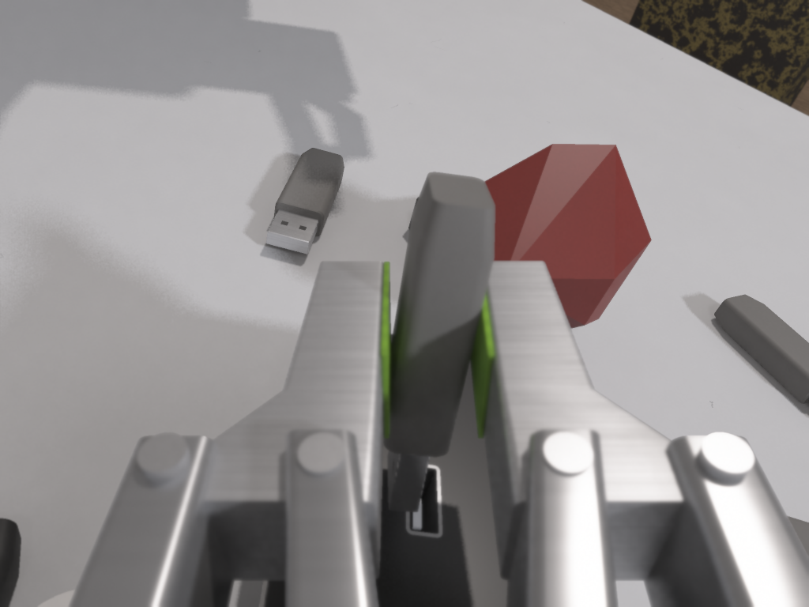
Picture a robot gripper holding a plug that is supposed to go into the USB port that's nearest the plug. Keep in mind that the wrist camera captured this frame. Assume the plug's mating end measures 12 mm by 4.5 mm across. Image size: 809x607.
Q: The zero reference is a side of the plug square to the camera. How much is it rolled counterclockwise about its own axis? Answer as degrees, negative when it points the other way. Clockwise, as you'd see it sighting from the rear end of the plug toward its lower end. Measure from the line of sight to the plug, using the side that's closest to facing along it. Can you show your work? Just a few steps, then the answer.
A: Across its lower end, its midline runs from (387, 482) to (415, 484)
Square to the camera, that would run from (387, 480) to (415, 486)
So it's rolled about 10° counterclockwise
=> 10
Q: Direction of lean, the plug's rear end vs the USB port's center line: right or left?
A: left
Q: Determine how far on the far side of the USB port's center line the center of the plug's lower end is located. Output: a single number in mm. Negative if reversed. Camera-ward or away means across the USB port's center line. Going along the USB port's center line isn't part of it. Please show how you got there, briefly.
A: Lower end at (401, 483), USB port at (423, 498)
Gap along the axis ≈ 3.5 mm
Pushed straight in, it lands at (396, 496)
Its miss has a component of 9.0 px toward the camera
Scale that way ≈ 5.21 px/mm
Offset = 9.0 / 5.21 = 1.7 mm
=> -1.7
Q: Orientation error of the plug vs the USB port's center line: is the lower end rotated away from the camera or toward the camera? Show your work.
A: Lower end at (401, 483)
30 mm back along its center line: (433, 321)
If it were straight, that would be at (453, 353)
The difference has a component of 25.9 px away from the camera
At about 4.99 px/mm, that's 25.9 / 4.99 = 5.2 mm
Its rear end leans asin(5.2 / 30) = 10° that way, so its lower end points toward the camera
=> toward
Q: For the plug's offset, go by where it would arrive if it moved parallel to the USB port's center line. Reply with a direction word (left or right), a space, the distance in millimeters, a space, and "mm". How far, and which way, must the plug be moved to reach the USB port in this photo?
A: right 4.1 mm
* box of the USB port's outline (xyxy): [409, 465, 438, 534]
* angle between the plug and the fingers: 102 degrees
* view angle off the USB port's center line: 36 degrees
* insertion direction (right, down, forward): [-0.23, 0.73, 0.64]
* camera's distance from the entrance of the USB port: 11.3 cm
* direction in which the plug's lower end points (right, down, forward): [-0.15, 0.87, 0.48]
